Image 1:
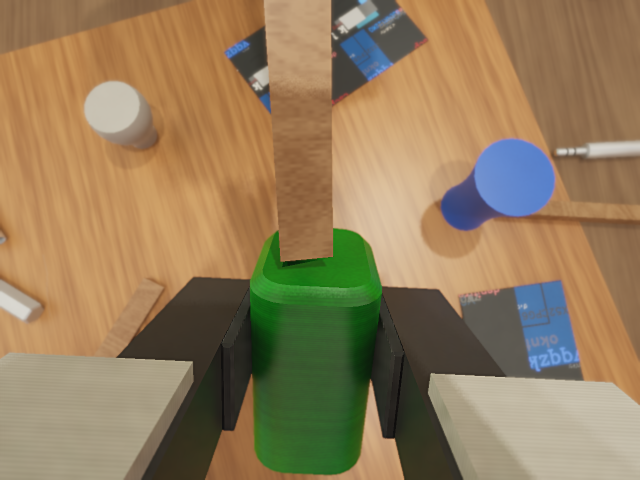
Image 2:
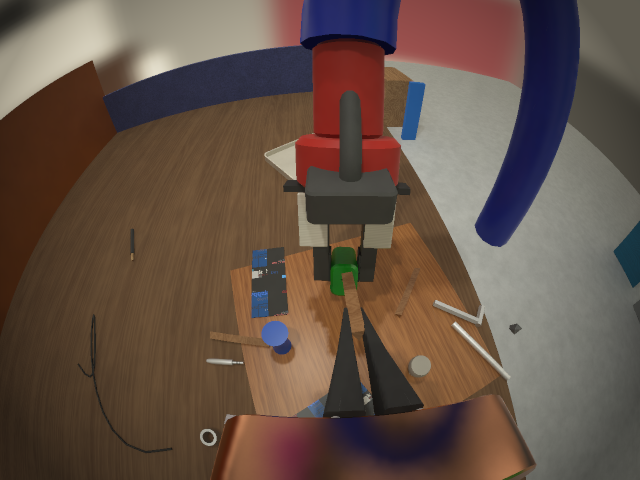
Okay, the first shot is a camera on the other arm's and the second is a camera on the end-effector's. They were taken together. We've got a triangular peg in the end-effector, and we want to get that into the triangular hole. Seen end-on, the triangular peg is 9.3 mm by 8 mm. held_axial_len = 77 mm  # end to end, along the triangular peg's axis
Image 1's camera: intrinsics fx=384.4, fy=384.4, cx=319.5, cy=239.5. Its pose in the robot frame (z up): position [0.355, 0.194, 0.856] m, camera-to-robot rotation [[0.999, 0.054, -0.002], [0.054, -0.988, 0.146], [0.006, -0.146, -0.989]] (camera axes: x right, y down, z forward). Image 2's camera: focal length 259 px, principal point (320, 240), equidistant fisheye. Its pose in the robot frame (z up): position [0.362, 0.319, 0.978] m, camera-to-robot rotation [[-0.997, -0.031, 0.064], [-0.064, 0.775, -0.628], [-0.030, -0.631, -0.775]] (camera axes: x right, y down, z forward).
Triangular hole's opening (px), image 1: (301, 255)
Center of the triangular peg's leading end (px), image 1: (305, 253)
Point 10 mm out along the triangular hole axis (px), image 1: (303, 207)
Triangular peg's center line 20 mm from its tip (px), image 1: (300, 139)
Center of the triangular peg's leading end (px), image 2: (347, 275)
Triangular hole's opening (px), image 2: (347, 279)
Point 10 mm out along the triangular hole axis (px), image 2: (348, 285)
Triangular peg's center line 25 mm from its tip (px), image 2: (350, 290)
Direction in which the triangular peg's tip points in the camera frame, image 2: [0.00, -0.36, 0.93]
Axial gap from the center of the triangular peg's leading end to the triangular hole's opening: 4 mm
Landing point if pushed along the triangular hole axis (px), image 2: (347, 273)
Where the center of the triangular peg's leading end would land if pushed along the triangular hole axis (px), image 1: (304, 270)
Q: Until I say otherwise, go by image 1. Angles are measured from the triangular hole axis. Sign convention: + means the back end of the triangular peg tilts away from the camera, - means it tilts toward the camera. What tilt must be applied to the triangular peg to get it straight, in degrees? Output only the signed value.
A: -2
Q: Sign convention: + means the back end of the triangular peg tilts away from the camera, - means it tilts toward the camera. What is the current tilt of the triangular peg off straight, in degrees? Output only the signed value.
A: +2
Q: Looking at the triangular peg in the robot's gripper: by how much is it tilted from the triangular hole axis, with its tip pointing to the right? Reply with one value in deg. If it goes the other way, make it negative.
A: +4
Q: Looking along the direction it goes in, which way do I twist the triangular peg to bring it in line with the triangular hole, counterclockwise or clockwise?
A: Twist it 19° counterclockwise.
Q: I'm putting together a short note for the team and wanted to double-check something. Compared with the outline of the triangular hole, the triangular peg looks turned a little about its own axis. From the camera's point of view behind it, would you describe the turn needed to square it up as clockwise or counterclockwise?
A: Counterclockwise
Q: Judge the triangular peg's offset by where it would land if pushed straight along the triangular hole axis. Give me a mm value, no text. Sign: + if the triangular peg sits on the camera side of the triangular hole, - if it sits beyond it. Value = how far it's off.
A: 6
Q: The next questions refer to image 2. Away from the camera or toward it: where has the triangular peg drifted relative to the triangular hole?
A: Toward it
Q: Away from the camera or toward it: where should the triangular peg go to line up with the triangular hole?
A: Away from it
